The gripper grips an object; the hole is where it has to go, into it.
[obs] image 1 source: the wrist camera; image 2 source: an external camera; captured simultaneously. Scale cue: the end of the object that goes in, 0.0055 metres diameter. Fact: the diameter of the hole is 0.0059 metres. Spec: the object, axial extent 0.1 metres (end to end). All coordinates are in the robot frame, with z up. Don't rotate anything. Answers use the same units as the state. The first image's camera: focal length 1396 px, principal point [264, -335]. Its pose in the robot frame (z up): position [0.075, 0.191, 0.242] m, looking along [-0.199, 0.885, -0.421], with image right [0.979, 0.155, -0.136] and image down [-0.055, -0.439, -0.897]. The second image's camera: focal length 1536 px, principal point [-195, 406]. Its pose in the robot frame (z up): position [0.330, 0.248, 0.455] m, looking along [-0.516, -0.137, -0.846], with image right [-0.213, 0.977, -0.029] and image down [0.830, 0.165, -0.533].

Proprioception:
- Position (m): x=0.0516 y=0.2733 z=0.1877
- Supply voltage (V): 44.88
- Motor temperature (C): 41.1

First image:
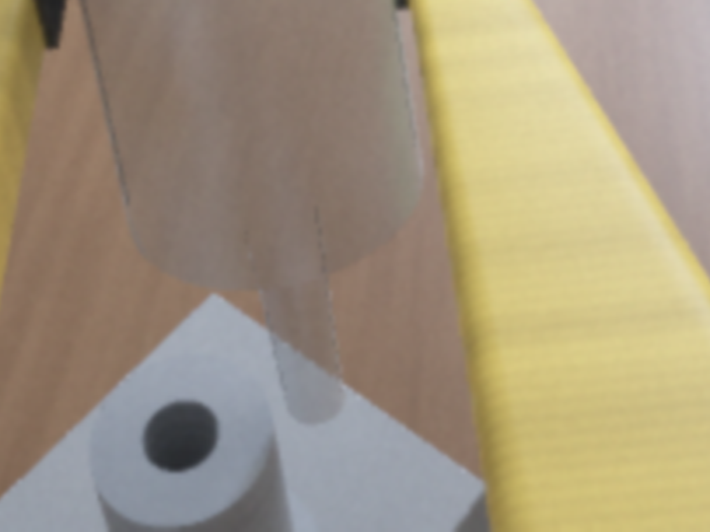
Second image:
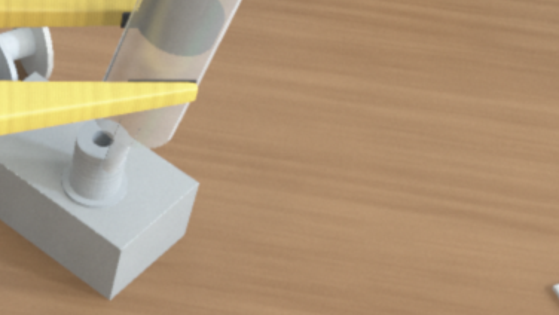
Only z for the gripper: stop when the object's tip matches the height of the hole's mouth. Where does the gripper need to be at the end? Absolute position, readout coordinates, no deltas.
x=0.0516 y=0.2733 z=0.1872
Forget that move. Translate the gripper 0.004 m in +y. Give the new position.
x=0.0516 y=0.2773 z=0.1877
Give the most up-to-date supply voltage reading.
44.88 V
